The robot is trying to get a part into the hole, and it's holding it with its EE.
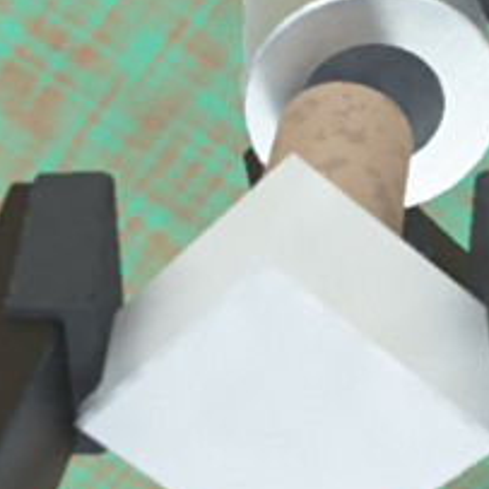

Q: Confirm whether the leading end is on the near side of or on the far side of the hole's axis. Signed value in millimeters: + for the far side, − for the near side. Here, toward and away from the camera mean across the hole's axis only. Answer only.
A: 2
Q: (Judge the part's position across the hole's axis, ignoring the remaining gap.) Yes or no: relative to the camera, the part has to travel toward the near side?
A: Yes
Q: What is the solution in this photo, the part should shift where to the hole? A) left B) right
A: B
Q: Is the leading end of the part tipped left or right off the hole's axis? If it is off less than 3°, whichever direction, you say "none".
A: Right
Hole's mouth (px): (372, 107)
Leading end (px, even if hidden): (344, 136)
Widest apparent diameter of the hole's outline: 146 px
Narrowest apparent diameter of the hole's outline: 123 px
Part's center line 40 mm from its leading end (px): (295, 376)
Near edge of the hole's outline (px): (367, 43)
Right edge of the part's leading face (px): (402, 135)
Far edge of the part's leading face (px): (349, 184)
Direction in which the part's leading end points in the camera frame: [0.16, -0.58, 0.80]
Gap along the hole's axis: 3 mm
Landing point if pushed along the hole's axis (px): (343, 124)
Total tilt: 9°
